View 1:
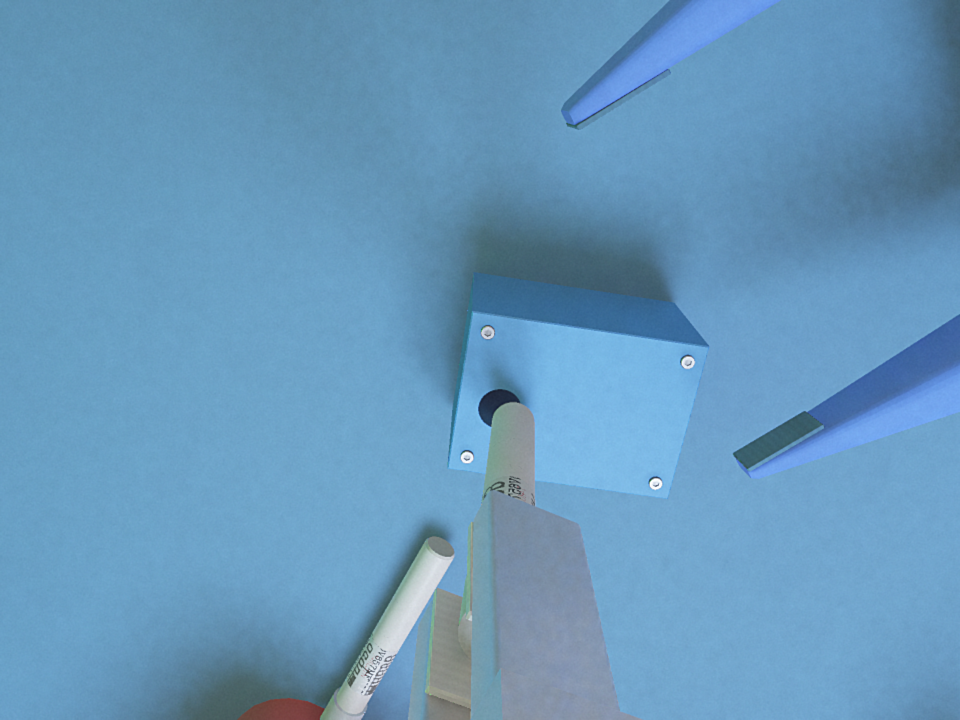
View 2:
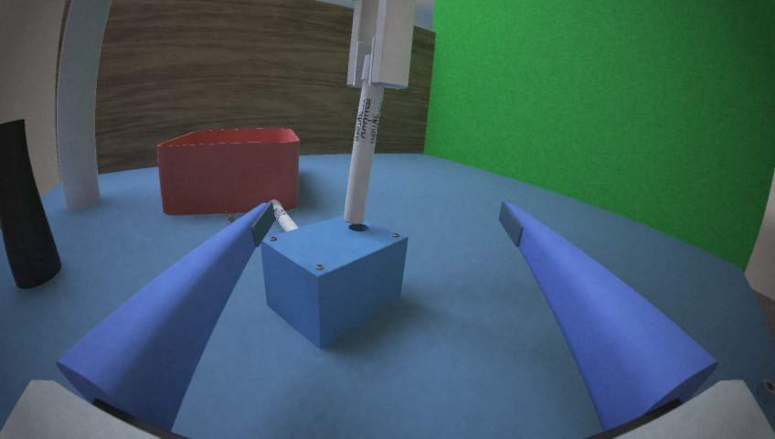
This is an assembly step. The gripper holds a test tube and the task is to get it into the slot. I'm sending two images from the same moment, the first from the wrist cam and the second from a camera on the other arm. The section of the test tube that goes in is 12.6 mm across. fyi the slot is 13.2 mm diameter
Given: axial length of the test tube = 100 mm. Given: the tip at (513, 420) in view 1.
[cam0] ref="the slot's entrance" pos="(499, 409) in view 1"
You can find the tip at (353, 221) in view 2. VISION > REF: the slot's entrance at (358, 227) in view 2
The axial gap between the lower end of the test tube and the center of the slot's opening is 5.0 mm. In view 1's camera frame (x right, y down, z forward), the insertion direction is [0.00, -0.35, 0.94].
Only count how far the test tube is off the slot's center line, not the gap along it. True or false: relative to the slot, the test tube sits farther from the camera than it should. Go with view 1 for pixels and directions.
True

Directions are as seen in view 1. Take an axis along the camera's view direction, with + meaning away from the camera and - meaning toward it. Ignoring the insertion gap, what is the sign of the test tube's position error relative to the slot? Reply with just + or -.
+

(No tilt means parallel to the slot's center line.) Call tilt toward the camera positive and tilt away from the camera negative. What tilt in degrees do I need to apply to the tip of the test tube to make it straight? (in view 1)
+3°

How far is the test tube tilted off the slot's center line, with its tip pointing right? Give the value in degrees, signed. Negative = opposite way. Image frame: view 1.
3

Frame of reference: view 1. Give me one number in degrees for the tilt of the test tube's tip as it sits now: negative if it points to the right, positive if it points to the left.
-3°
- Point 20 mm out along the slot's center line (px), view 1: (501, 438)
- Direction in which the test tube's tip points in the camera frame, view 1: [0.06, -0.31, 0.95]
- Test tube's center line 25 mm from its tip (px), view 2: (358, 181)
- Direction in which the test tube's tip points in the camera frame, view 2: [-0.16, 0.94, 0.30]
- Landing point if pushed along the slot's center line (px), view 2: (353, 228)
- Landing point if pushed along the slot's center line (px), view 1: (512, 414)

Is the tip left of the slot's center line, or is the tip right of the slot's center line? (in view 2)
Left
